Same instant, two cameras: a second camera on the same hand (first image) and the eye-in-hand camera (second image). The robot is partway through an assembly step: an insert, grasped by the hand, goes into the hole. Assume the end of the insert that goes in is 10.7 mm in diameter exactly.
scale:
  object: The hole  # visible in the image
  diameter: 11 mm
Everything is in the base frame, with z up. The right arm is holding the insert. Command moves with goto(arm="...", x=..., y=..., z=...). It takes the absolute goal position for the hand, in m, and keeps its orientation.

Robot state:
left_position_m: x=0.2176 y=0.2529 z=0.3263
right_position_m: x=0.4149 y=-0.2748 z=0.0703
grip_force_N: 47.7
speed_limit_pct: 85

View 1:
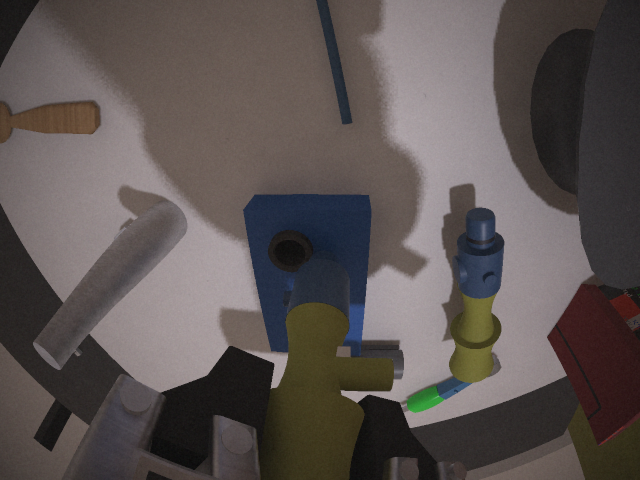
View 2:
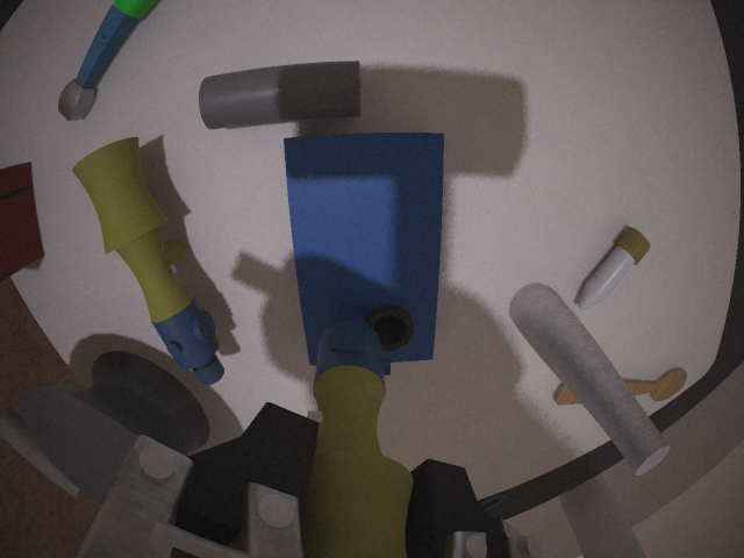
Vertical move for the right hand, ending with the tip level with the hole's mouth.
goto(arm="right", x=0.4149, y=-0.2748, z=0.0701)
